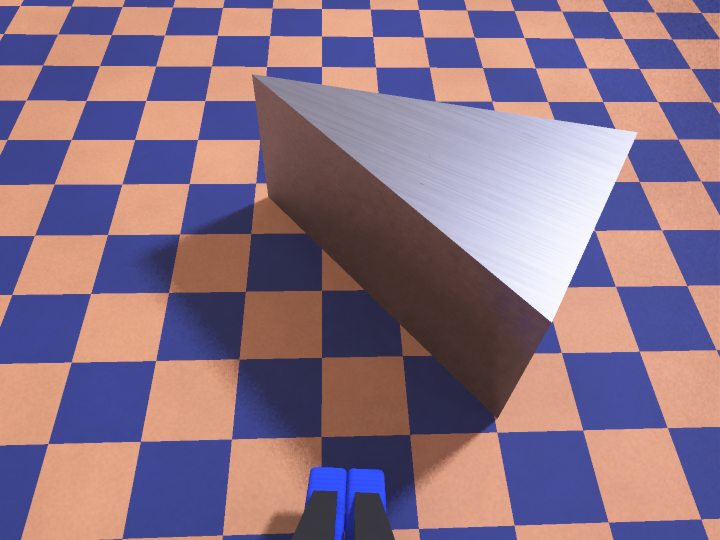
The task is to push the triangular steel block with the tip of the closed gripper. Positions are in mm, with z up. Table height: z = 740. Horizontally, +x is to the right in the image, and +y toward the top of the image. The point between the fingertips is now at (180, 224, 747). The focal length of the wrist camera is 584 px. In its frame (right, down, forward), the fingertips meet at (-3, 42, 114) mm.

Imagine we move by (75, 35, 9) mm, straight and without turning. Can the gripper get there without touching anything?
No.

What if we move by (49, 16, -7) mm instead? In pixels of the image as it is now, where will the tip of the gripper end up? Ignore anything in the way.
(565, 422)

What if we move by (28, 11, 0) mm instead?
(480, 430)
